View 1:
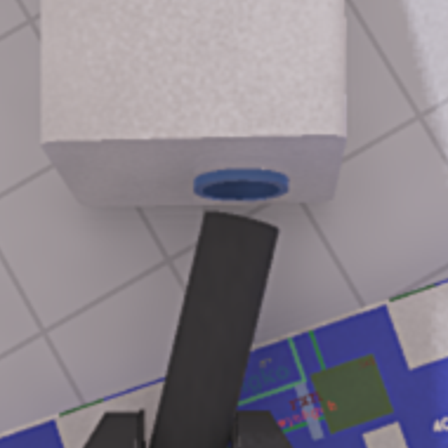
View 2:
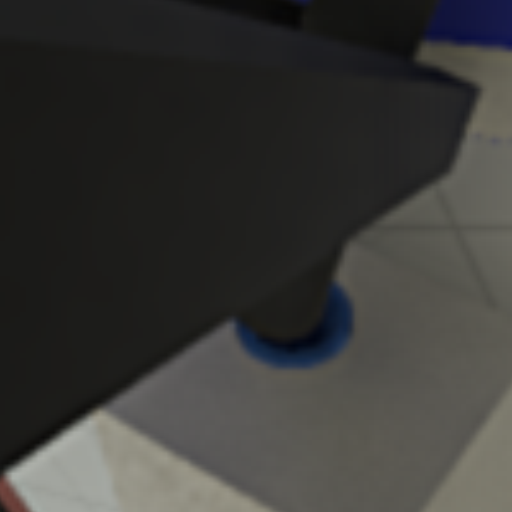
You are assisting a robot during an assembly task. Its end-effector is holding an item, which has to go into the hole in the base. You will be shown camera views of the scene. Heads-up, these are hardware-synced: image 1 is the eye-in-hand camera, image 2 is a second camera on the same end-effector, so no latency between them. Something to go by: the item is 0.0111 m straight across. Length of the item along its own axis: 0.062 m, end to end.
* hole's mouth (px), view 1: (241, 190)
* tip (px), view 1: (242, 220)
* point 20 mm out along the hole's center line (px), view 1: (242, 327)
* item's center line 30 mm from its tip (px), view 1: (193, 425)
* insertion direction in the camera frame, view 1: [0.00, -1.00, 0.08]
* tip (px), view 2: (274, 298)
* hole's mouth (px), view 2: (293, 313)
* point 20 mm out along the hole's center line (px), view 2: (284, 184)
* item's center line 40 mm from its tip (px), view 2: (363, 27)
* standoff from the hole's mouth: 5 mm
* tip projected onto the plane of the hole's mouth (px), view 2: (277, 329)
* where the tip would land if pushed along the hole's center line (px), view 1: (241, 185)
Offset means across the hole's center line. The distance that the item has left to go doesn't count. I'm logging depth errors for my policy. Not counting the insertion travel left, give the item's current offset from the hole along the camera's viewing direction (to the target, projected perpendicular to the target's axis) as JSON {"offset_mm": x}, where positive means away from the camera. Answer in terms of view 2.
{"offset_mm": -2}
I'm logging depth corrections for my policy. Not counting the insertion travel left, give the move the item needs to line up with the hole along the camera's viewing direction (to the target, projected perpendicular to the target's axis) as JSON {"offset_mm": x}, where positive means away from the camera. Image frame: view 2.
{"offset_mm": 2}
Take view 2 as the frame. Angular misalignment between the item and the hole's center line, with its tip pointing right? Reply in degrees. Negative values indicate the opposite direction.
-14
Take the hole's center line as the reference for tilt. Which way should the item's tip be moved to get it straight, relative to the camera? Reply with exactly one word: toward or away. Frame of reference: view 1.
away
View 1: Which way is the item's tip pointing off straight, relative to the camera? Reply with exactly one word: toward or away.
toward
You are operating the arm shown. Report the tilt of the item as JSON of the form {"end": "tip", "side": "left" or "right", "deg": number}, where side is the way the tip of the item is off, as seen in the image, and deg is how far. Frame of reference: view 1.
{"end": "tip", "side": "right", "deg": 14}
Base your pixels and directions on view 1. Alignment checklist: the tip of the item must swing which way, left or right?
left
